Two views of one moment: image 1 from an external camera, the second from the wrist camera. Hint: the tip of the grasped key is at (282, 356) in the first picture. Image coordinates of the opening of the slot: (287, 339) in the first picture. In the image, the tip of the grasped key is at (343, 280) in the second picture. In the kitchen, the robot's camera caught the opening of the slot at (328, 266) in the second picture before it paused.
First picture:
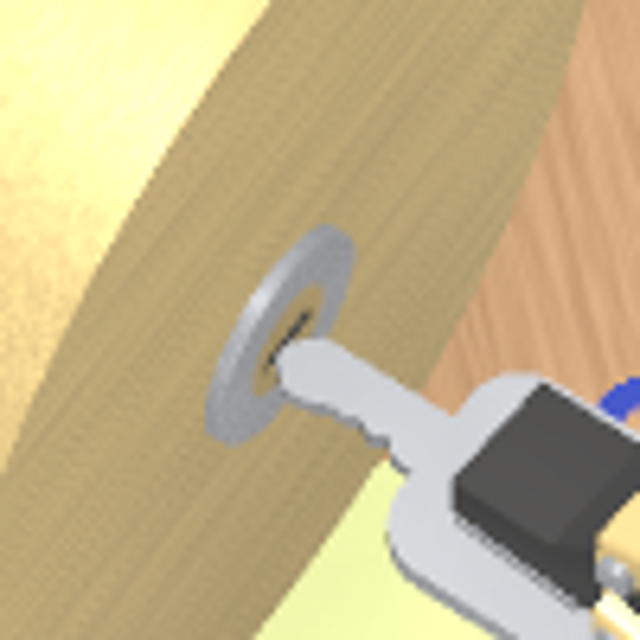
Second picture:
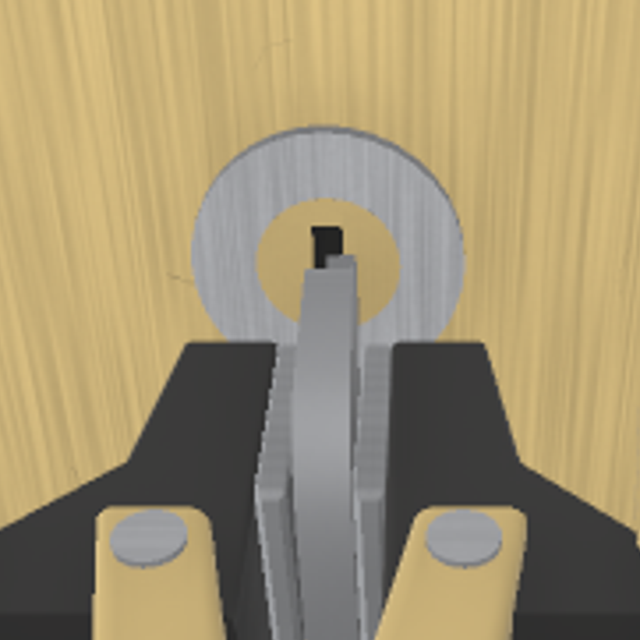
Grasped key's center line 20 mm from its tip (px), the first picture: (430, 449)
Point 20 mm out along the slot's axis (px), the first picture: (437, 428)
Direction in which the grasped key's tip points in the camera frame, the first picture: [-0.81, -0.45, 0.38]
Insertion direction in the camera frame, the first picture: [-0.82, -0.43, 0.39]
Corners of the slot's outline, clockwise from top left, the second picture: (311, 226), (341, 226), (344, 305), (315, 305)
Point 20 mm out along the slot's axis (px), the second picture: (316, 366)
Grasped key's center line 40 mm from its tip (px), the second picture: (332, 527)
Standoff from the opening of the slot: 0.2 mm
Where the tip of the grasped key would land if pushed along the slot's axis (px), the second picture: (343, 279)
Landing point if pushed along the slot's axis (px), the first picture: (280, 355)

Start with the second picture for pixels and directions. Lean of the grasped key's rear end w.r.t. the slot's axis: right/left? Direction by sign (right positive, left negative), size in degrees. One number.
1

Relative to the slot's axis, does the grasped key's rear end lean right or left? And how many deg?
Right, 1°

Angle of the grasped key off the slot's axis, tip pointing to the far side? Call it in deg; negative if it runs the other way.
-1

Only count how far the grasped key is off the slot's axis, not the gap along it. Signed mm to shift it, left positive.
1.7 mm

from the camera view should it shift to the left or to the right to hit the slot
to the left

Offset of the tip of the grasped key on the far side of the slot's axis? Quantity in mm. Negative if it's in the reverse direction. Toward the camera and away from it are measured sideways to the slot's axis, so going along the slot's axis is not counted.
1.2

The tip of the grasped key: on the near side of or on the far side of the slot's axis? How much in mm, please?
Far side, 1.2 mm
